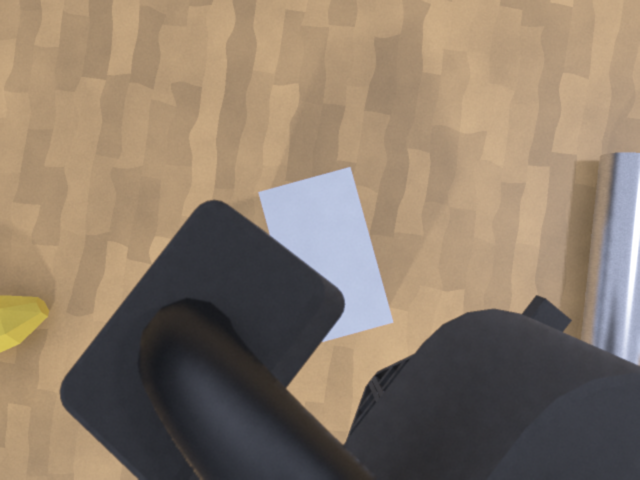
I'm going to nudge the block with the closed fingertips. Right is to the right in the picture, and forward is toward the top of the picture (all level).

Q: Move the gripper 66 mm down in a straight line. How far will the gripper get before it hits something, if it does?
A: All the way
